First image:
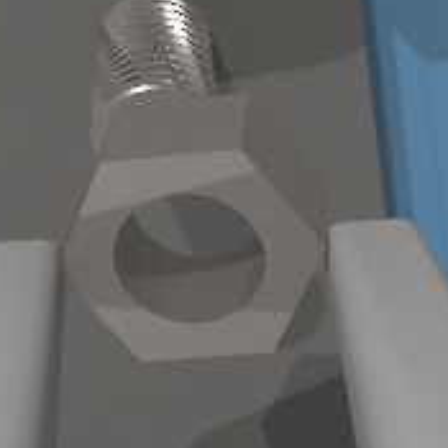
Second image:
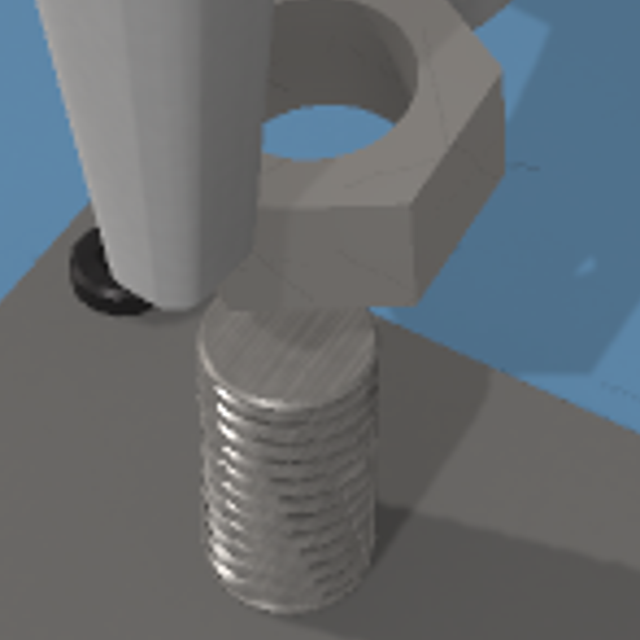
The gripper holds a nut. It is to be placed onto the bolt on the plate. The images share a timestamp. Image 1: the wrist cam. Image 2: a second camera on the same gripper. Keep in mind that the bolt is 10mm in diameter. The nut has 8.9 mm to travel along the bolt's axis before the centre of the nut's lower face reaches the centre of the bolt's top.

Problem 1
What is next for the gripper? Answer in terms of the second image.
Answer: Tilt the nut's rear end 4° right and 6° farther from the camera, pivoting on its leading end. Shift the nut 2 mm left and 3 mm closer to the camera. Then push it straight on.
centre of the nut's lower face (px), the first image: [200, 196]
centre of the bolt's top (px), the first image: [155, 142]
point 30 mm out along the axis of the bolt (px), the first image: [160, 373]
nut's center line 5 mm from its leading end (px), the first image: [194, 232]
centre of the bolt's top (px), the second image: [288, 335]
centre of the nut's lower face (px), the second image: [324, 183]
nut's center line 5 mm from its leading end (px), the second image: [317, 121]
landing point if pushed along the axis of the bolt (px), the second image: [322, 298]
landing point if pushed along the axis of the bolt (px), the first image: [196, 139]
